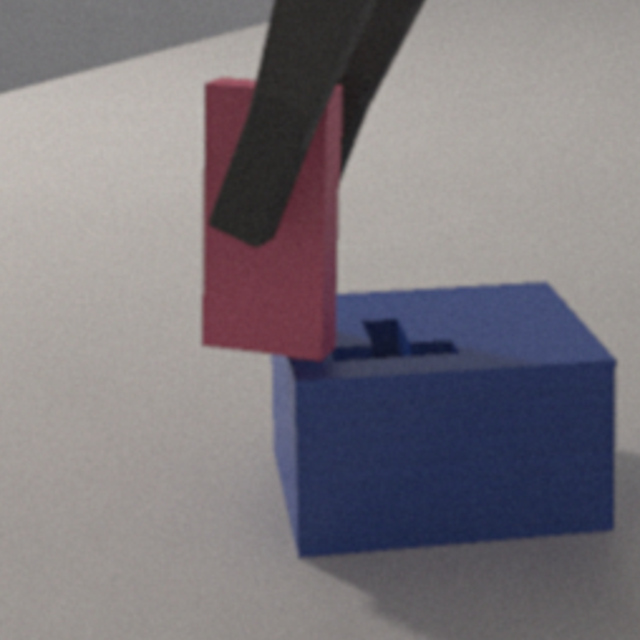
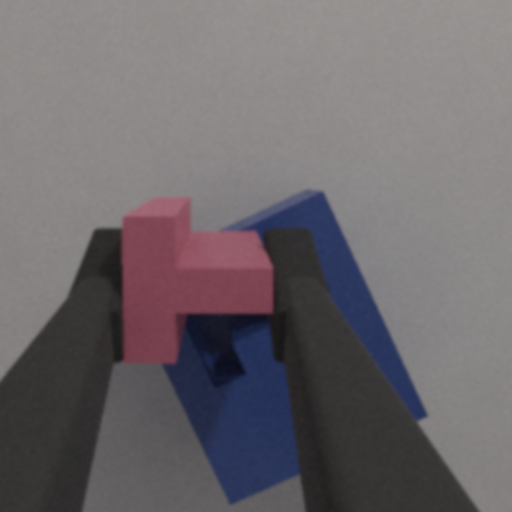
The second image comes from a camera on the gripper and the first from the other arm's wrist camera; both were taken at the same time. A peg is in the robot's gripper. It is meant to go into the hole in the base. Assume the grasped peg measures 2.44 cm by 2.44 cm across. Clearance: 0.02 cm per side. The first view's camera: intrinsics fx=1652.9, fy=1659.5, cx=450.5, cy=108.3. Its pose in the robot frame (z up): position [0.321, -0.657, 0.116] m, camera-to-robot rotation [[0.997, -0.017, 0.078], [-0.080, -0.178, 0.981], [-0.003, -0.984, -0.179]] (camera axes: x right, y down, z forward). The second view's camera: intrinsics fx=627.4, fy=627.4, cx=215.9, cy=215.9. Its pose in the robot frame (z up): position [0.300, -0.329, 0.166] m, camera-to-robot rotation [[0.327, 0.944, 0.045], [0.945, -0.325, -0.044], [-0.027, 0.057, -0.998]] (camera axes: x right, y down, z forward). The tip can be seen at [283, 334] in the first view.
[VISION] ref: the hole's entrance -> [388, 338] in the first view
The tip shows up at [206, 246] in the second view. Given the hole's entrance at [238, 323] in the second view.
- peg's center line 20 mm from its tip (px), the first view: [284, 236]
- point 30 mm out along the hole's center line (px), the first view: [386, 191]
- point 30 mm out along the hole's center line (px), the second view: [239, 357]
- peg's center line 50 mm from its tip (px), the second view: [198, 289]
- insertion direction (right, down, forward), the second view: [0.03, -0.06, 1.00]
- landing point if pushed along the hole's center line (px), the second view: [206, 246]
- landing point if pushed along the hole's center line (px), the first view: [283, 342]
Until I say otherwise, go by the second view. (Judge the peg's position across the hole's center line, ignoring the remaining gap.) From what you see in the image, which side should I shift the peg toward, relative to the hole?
The right
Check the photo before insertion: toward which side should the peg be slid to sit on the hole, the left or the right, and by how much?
The right, 8 mm
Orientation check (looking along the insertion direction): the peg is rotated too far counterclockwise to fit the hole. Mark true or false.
False
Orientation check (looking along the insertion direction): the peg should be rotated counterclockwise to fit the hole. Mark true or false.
True
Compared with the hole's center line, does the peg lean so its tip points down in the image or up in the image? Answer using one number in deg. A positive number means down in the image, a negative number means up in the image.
-2
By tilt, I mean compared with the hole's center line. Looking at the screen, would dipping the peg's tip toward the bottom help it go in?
Yes
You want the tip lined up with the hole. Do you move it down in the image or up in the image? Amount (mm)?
down, 19 mm
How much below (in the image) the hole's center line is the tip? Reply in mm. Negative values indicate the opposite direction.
-19
